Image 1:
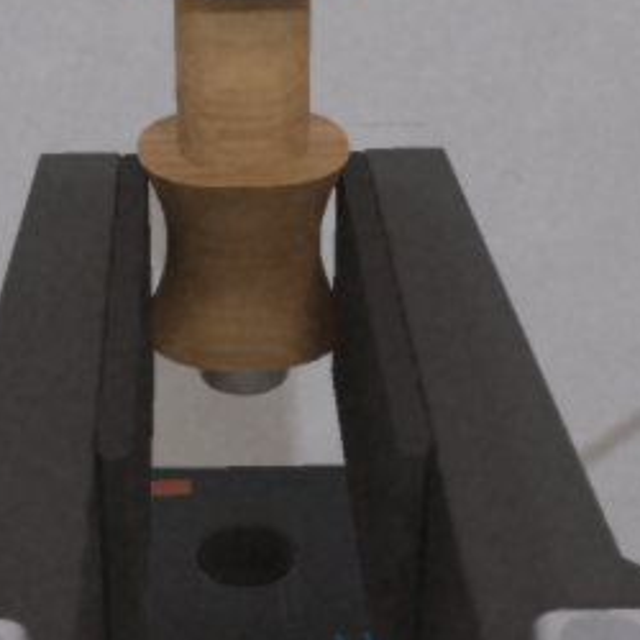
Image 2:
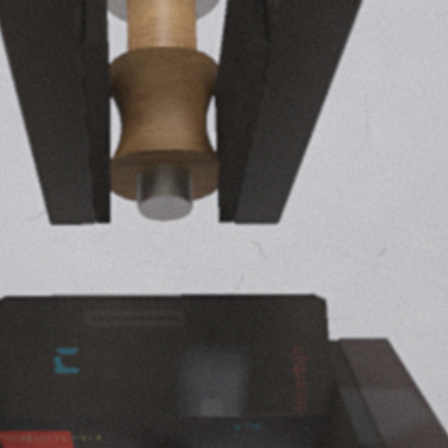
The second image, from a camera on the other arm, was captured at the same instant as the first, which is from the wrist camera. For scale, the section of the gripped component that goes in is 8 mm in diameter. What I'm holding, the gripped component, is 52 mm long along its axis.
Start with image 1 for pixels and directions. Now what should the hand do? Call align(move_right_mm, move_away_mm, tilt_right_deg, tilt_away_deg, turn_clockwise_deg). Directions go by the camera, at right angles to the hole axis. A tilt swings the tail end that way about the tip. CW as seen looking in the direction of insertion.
align(0.1, 0.2, 0, 0, 0)
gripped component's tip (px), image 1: (244, 371)
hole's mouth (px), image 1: (245, 552)
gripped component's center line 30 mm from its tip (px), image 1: (242, 43)
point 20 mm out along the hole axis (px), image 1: (245, 367)
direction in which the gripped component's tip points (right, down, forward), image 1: [0.02, 0.88, 0.47]
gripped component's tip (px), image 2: (165, 209)
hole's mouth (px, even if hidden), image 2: (168, 339)
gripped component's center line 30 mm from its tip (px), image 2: (161, 29)
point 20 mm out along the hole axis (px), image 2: (165, 208)
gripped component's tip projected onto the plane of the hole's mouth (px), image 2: (167, 339)
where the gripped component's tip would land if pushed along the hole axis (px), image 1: (244, 553)
